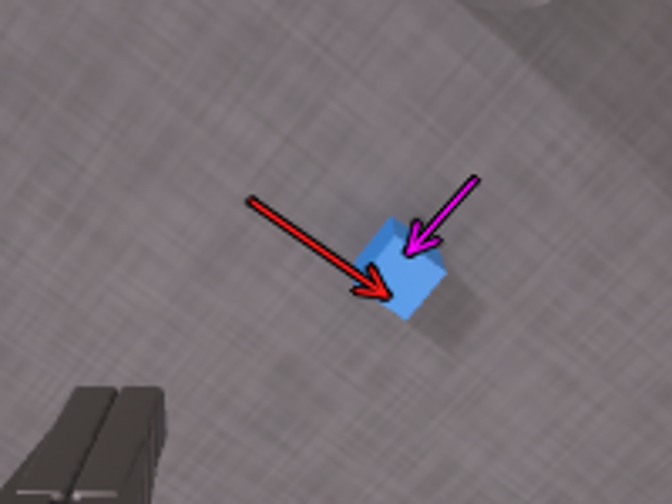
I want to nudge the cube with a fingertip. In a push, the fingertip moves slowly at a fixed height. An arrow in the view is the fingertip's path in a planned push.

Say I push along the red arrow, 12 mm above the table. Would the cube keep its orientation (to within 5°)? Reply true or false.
false

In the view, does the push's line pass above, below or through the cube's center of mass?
Below it

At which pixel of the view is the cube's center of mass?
[398, 267]

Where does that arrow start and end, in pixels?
From [251, 201] to [385, 294]
